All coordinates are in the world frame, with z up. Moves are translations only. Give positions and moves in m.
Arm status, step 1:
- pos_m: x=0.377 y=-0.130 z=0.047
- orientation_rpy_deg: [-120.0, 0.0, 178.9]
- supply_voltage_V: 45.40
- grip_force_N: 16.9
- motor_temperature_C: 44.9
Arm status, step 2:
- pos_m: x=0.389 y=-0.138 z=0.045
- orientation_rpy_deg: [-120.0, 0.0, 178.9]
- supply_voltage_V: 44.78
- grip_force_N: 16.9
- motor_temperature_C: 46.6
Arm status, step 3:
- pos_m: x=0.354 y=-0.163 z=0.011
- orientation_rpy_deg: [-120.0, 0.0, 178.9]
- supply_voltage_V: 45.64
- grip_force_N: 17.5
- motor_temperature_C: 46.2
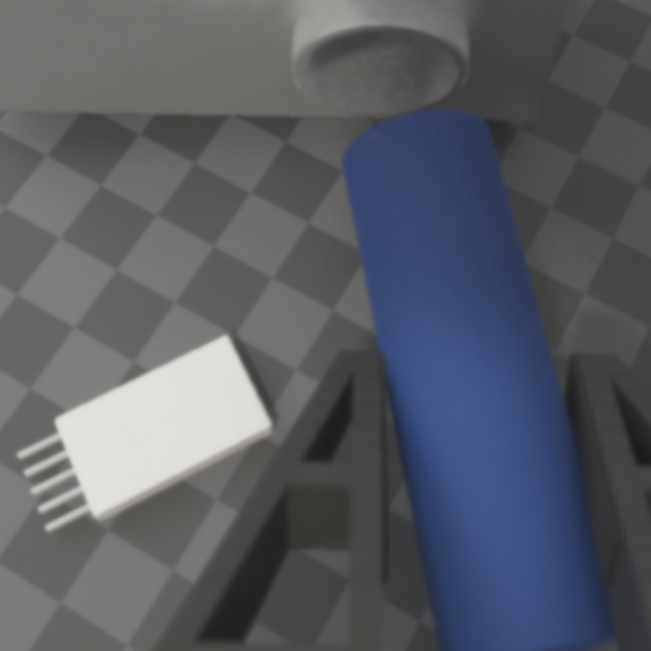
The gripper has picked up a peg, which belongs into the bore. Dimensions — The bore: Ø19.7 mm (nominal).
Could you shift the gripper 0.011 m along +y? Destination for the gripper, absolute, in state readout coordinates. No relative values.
x=0.354 y=-0.152 z=0.011
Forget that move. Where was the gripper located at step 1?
x=0.377 y=-0.130 z=0.047
